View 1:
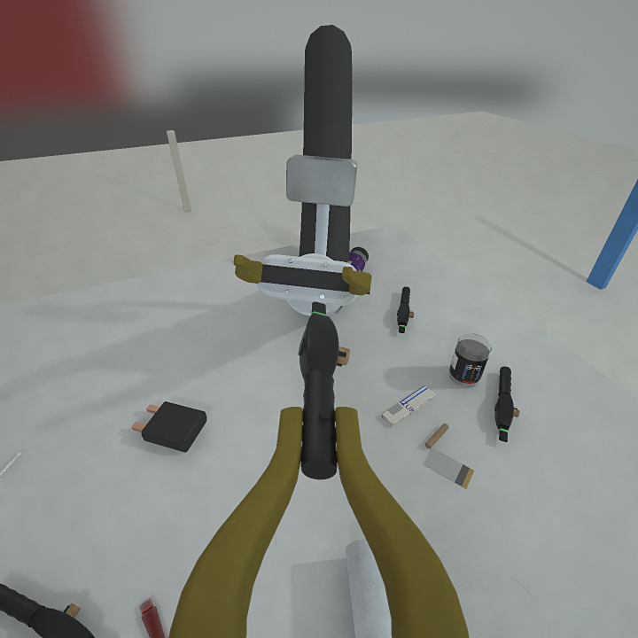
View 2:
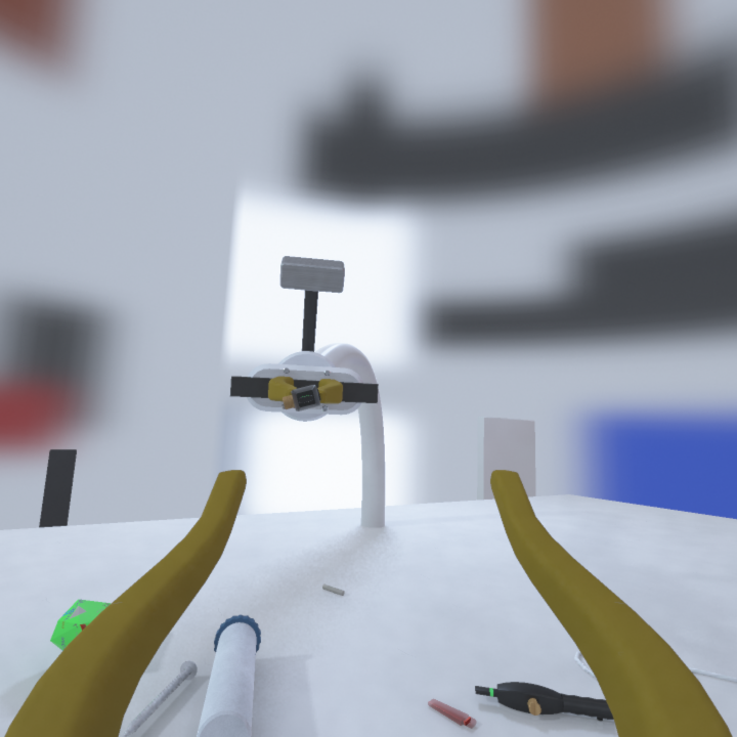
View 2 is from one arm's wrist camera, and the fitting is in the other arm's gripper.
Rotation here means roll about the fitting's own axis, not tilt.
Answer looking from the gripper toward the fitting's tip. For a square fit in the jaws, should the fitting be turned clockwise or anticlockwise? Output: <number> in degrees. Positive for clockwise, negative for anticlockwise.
-17.1
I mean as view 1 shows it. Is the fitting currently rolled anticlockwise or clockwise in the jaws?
Clockwise
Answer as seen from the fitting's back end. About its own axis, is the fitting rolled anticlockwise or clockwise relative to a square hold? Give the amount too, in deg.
17.1° clockwise
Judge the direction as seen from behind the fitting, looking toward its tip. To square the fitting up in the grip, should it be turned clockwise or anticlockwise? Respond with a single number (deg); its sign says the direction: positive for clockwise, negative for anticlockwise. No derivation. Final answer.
-17.1
